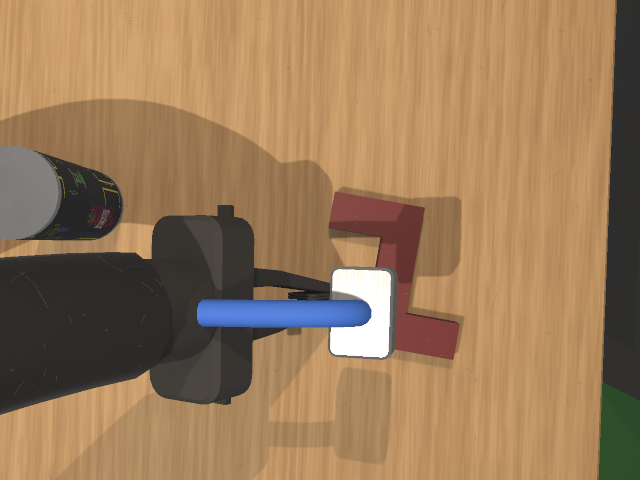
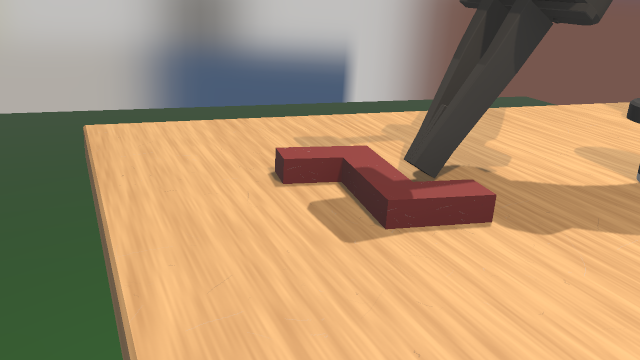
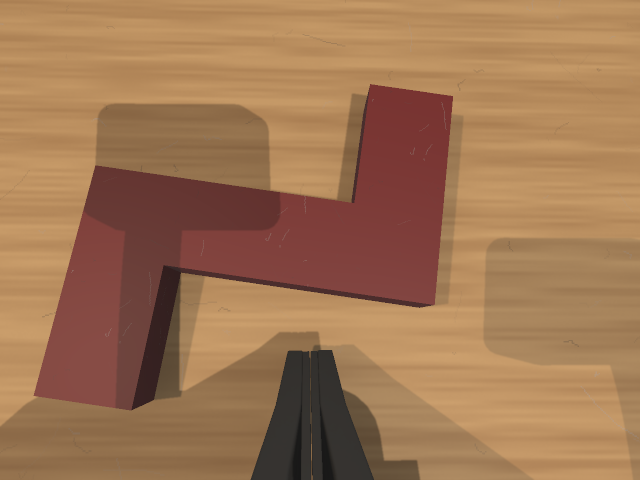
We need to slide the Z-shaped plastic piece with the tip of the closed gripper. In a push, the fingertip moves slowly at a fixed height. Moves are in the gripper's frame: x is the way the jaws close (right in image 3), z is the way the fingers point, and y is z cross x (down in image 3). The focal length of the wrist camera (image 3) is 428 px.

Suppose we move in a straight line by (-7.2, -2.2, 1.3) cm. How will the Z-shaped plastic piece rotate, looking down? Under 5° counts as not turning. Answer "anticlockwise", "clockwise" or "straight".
clockwise
